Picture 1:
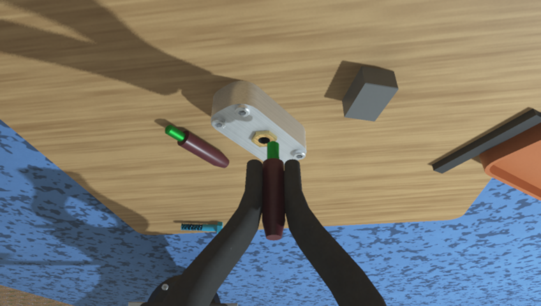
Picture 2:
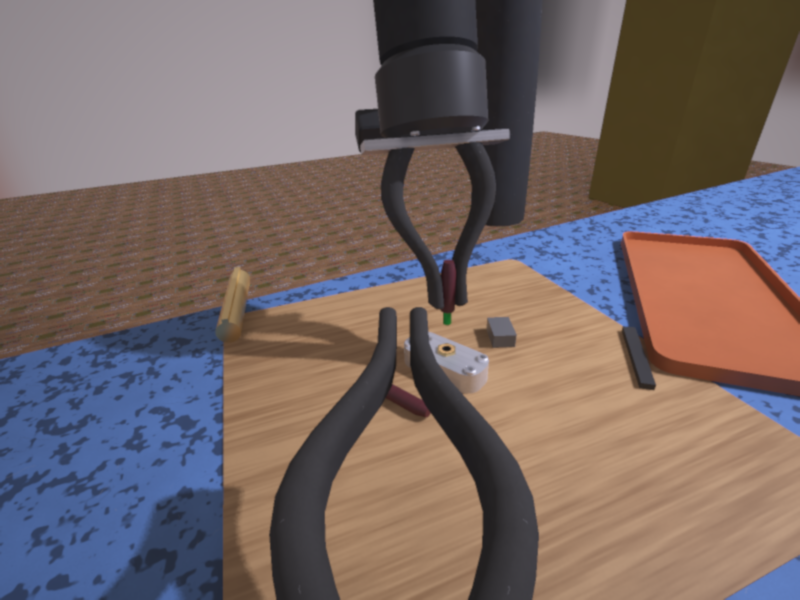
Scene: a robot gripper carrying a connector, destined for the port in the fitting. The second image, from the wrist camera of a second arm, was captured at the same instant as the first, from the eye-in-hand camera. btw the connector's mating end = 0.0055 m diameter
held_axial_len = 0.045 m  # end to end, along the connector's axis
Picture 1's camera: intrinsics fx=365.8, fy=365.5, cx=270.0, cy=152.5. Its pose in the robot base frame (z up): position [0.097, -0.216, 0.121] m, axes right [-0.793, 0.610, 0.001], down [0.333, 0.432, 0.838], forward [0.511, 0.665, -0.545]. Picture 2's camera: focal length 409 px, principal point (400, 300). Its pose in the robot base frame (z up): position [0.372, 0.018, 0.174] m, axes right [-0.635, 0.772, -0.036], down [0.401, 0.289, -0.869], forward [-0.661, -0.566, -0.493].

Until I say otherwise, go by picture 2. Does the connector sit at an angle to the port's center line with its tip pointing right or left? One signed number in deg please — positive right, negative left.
0.0
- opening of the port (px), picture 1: (264, 140)
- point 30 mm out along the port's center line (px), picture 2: (447, 308)

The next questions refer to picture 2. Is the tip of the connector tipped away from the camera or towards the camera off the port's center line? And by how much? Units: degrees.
towards, 0.6°

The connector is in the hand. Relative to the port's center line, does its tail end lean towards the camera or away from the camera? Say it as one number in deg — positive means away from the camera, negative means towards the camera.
0.6

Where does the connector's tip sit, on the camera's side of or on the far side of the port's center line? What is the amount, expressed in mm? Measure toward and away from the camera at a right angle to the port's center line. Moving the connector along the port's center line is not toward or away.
far side, 13.2 mm

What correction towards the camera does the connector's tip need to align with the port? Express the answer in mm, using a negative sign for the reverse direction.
13.2
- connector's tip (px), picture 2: (447, 324)
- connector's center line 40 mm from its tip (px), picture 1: (273, 225)
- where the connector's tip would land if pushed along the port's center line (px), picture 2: (446, 336)
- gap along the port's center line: 10.3 mm
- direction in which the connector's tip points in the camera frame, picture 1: [0.00, -0.83, 0.55]
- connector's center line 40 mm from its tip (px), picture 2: (448, 268)
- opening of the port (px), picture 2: (446, 348)
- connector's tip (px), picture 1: (273, 143)
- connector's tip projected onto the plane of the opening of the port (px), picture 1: (272, 125)
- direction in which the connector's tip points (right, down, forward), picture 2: [0.04, 0.87, 0.48]
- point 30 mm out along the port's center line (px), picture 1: (263, 194)
